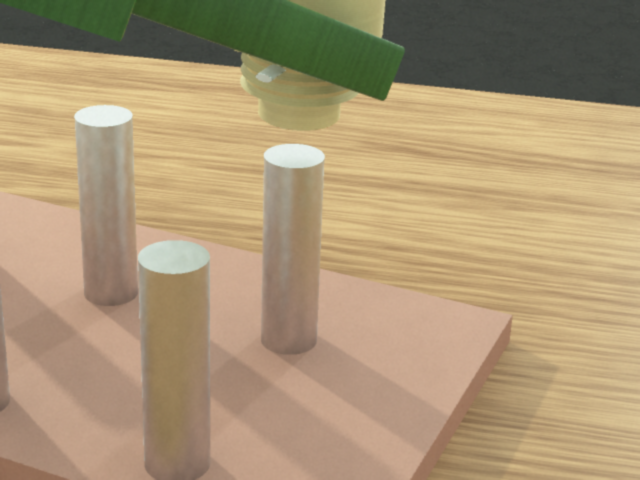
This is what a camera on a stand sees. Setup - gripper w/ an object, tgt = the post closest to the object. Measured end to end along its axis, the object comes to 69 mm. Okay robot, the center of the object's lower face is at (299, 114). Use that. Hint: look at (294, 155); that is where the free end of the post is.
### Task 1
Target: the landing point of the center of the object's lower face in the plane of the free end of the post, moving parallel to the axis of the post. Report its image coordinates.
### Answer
(297, 152)

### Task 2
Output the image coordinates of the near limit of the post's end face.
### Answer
(293, 168)

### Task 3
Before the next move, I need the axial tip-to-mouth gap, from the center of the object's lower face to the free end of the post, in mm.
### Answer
10.7 mm

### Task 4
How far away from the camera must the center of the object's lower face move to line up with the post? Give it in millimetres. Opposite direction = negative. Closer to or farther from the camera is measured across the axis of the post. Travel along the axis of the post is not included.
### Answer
-2.1

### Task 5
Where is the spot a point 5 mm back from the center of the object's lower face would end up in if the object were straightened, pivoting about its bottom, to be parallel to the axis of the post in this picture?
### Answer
(299, 96)

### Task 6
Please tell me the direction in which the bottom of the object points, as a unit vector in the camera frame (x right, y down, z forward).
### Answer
[-0.06, 0.88, 0.48]

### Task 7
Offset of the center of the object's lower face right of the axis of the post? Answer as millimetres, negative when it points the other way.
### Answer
0.9

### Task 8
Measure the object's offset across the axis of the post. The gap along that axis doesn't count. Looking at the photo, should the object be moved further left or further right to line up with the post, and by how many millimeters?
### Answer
Further left, 0.9 mm

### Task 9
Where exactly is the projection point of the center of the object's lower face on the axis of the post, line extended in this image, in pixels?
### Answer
(295, 117)

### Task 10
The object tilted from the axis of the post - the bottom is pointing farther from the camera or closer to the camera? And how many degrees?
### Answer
Farther, 2°

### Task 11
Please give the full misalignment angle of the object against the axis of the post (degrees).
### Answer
2°
